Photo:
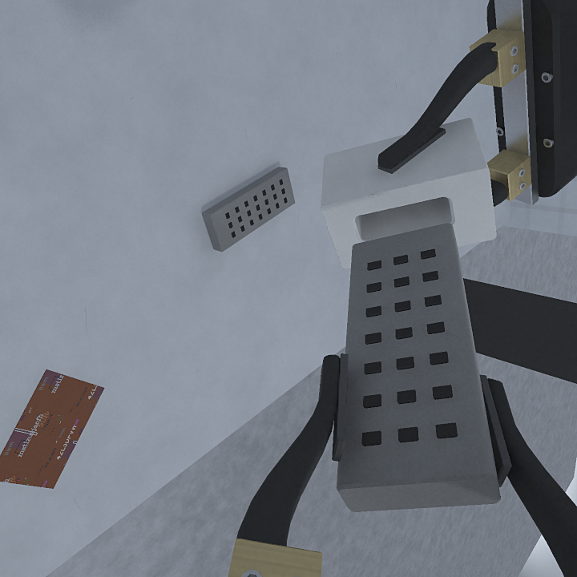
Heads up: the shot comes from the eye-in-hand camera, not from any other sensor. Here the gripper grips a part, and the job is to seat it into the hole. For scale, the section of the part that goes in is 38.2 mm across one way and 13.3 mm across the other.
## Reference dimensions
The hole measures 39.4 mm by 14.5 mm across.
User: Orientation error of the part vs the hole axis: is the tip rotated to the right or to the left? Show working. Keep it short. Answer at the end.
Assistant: Tip at [403, 246]
50 mm back along its center line: [408, 341]
If it were straight, that would be at [414, 347]
The difference has a component of 5.4 px to the left
At about 3.22 px/mm, that's 5.4 / 3.22 = 1.7 mm
Its rear end leans asin(1.7 / 50) = 2° that way, so its tip points to the right
=> right

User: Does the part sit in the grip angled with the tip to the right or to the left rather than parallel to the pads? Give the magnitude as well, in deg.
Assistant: 0°

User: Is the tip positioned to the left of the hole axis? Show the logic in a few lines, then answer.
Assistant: Tip at [403, 246], hole at [403, 221]
Gap along the axis ≈ 24.4 mm
Pushed straight in, it lands at [399, 208]
Its miss has a component of 2.0 px to the left
Scale that way ≈ 2.44 px/mm
Offset = 2.0 / 2.44 = 0.8 mm
=> yes

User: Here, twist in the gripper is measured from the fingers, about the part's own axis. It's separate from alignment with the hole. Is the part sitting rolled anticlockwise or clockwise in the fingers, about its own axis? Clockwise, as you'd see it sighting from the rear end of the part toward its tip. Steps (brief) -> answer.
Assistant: Across its tip, its midline runs from [357, 256] to [452, 235]
Square in the fingers, that would run from [356, 239] to [451, 252]
So it's rolled about 26° anticlockwise
=> anticlockwise

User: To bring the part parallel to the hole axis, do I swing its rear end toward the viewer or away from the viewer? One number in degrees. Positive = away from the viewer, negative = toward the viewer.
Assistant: 4

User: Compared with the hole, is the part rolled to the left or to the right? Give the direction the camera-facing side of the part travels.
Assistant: left

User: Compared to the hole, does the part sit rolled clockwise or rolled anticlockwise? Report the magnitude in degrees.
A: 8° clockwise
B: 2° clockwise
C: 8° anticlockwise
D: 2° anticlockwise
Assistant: D

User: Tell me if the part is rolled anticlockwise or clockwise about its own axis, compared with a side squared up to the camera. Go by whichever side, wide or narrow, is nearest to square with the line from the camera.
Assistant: anticlockwise

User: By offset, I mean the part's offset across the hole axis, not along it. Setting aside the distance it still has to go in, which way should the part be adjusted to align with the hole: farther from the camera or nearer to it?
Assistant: Farther
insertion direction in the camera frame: [0.08, -0.70, 0.71]
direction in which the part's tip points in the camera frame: [0.13, -0.66, 0.74]
